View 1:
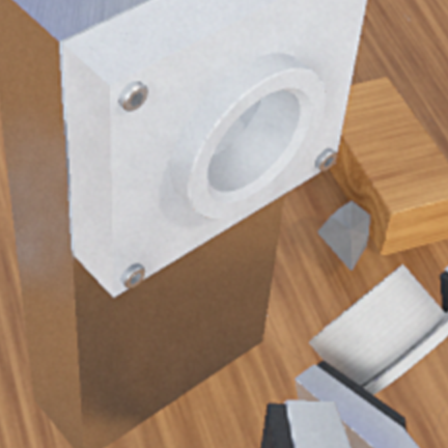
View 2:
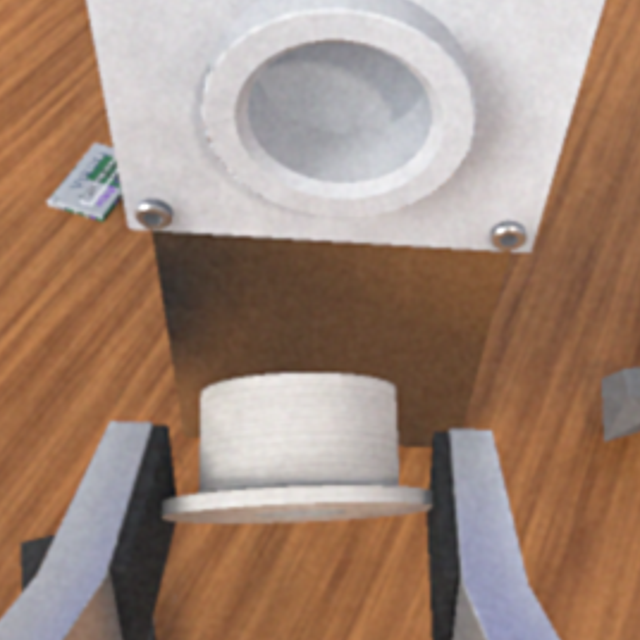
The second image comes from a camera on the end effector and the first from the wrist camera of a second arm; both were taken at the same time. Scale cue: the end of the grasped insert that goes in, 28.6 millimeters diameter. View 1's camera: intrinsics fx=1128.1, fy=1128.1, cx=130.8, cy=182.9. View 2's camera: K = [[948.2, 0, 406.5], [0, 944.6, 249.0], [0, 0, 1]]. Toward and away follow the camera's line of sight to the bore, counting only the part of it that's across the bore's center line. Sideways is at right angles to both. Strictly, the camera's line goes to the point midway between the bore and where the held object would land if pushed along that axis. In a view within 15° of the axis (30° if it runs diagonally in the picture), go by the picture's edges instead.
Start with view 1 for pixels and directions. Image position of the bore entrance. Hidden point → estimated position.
(259, 146)
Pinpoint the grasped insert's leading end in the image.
(355, 303)
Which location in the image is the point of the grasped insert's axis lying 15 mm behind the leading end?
(398, 354)
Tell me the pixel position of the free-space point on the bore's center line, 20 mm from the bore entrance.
(316, 195)
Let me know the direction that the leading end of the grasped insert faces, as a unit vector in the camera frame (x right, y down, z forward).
[-0.62, -0.76, 0.19]
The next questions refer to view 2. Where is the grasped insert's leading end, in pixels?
(299, 393)
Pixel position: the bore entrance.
(339, 125)
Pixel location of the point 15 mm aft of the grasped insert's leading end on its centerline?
(300, 496)
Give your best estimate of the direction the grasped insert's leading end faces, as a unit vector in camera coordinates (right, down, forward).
[-0.05, -0.94, 0.33]
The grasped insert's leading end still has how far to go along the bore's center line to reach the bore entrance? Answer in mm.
40 mm
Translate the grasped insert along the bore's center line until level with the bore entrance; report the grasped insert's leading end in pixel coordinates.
(315, 201)
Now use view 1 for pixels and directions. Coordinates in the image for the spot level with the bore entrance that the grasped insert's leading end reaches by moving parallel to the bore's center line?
(243, 202)
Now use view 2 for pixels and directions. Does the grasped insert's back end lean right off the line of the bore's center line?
yes
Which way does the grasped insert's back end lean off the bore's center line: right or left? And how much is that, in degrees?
right, 5°
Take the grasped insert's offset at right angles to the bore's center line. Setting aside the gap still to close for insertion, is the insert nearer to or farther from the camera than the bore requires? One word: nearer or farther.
farther
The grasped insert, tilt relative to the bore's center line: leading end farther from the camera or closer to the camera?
closer
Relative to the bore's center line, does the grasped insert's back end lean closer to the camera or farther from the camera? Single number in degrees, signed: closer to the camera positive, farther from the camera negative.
-22
